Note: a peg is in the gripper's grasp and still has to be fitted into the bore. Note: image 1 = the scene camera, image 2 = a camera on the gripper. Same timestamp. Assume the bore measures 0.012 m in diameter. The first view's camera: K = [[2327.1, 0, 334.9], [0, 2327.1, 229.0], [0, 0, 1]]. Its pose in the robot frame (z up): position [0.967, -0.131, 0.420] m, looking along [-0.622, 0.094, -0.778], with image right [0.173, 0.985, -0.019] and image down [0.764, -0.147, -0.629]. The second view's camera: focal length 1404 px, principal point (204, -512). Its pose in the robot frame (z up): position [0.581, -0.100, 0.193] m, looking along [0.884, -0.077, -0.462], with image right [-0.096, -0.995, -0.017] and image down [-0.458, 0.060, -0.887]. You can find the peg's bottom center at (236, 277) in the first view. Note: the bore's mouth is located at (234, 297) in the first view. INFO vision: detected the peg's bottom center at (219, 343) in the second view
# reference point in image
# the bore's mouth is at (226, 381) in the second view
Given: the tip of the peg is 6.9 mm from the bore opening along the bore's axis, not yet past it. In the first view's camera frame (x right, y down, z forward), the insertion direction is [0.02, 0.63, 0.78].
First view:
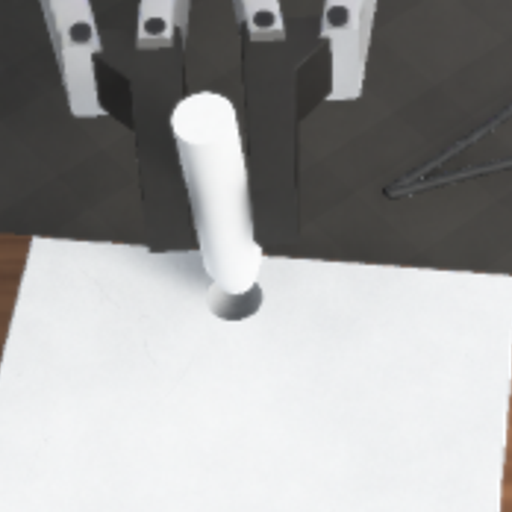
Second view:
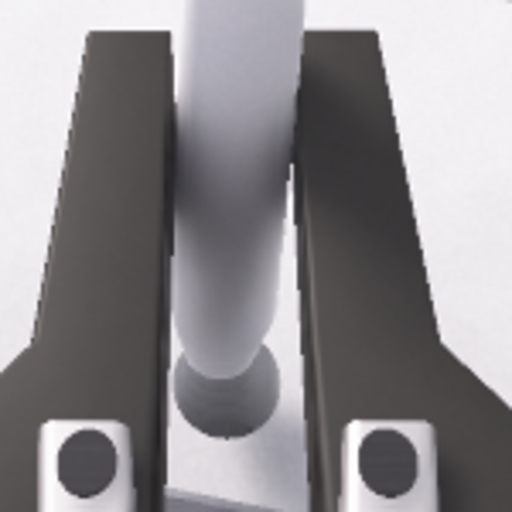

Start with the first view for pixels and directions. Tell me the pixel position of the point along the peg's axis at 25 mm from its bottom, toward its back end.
(222, 209)
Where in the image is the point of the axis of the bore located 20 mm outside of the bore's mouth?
(229, 237)
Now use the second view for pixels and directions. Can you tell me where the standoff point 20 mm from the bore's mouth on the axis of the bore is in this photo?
(224, 267)
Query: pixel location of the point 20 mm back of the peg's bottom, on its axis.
(228, 209)
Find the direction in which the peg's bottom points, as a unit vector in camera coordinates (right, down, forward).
[-0.05, 0.92, 0.38]
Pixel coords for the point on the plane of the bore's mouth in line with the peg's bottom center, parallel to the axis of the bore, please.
(219, 381)
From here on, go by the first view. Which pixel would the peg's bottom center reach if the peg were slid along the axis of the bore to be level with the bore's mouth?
(238, 297)
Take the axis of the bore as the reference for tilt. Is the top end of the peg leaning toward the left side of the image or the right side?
Left side
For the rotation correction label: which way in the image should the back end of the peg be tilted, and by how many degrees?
Right, 3.7°
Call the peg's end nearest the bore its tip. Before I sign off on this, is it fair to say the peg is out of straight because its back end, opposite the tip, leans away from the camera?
No
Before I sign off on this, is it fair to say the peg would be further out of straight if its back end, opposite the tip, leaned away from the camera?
No
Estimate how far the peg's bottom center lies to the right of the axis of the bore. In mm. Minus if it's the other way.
+0.8
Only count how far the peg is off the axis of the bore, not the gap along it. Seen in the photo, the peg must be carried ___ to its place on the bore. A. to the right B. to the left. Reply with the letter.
B
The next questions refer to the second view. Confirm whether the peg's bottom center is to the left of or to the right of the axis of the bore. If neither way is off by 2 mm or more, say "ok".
ok
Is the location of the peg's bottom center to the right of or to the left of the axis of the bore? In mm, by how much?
0.8 mm left
